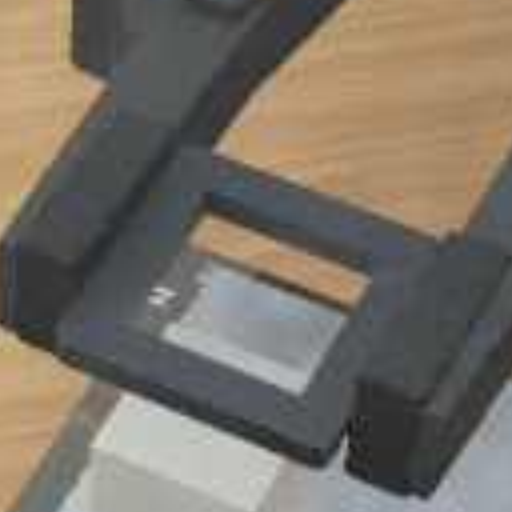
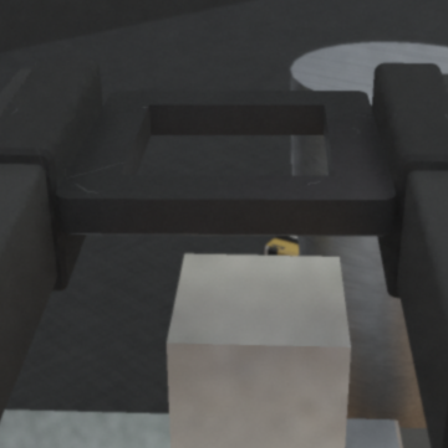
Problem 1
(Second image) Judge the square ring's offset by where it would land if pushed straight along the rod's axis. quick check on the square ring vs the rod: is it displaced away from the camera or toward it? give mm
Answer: toward the camera, 2.1 mm
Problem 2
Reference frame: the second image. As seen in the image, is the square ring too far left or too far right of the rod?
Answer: Too far left
